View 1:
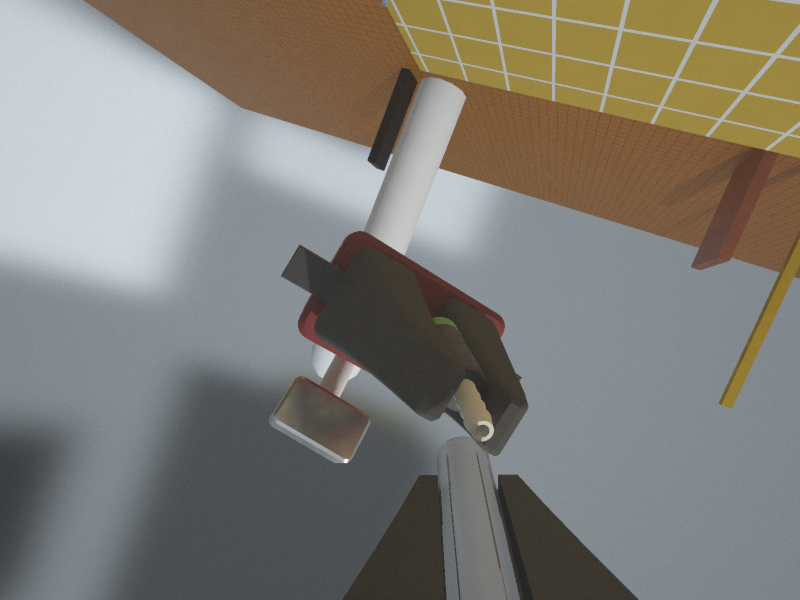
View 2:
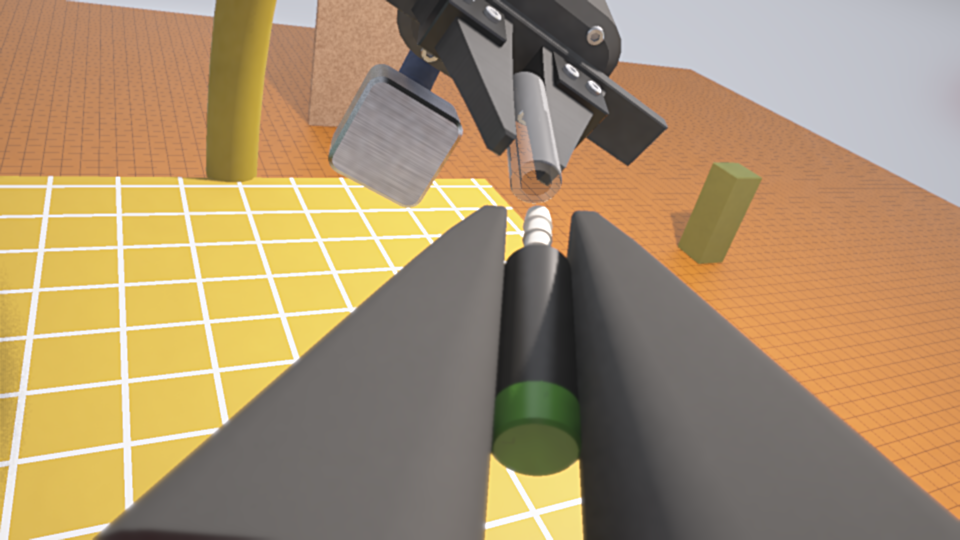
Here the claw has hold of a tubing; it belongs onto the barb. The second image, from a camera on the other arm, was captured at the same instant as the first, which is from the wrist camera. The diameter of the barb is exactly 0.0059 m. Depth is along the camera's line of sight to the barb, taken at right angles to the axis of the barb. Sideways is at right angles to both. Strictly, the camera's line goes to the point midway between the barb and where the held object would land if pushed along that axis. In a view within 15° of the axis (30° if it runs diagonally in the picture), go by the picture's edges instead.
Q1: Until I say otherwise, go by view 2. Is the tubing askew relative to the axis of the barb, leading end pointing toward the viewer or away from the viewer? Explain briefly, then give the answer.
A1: Leading end at (536, 183)
30 mm back along its center line: (525, 108)
If it were straight, that would be at (536, 116)
The difference has a component of 8.7 px toward the viewer
At about 4.0 px/mm, that's 8.7 / 4.0 = 2.2 mm
Its tail end leans asin(2.2 / 30) = 4° that way, so its leading end points away from the viewer
Answer: away
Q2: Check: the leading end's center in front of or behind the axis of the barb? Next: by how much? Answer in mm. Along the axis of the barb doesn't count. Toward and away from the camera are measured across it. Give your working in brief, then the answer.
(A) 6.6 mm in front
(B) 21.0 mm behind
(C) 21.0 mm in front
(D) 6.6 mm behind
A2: View 2: leading end at (536, 183), barb at (537, 214)
View 1: leading end at (462, 458), barb at (482, 431)
Let g be the gap along the axis, d the offset away from view 2's camera, and s the offset to the right in view 2
s ≈ -0.4 mm
In view 2 it looks 6.3 mm out along the axis: 0.55 g - 0.83 d = 6.3
In view 1 it looks -5.9 mm across the axis (right is positive): 0.87 d + 0.49 s = -5.9
Solving: g = 1.6 mm, d = -6.6 mm
Answer: A
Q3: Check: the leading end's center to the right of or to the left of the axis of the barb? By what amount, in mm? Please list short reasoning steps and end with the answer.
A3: Leading end at (536, 183), barb at (537, 214)
Gap along the axis ≈ 1.5 mm
Pushed straight on, it lands at (536, 187)
Its miss has a component of 1.8 px to the left
Scale that way ≈ 5.03 px/mm
Offset = 1.8 / 5.03 = 0.4 mm
Answer: 0.4 mm left
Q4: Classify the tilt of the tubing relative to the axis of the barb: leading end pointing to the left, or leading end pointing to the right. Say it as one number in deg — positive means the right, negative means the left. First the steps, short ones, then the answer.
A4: Leading end at (536, 183)
30 mm back along its center line: (525, 108)
If it were straight, that would be at (536, 116)
The difference has a component of 11.3 px to the left
At about 4.31 px/mm, that's 11.3 / 4.31 = 2.6 mm
Its tail end leans asin(2.6 / 30) = 5° that way, so its leading end points to the right
Answer: 5
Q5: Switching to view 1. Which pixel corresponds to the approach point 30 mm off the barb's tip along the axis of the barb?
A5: (538, 554)
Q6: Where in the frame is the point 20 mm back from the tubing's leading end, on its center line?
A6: (474, 538)
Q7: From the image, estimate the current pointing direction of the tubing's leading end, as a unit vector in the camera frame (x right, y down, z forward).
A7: [0.05, -0.26, 0.96]
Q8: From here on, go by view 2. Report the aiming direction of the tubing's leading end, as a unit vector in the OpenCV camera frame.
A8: [0.02, 0.67, -0.74]
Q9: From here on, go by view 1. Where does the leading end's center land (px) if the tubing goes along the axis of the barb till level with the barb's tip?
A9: (460, 454)
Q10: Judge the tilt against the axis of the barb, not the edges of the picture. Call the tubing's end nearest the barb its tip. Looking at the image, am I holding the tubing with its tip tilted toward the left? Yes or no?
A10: No
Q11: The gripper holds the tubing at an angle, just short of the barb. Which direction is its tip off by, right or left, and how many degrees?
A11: Right, 6 degrees
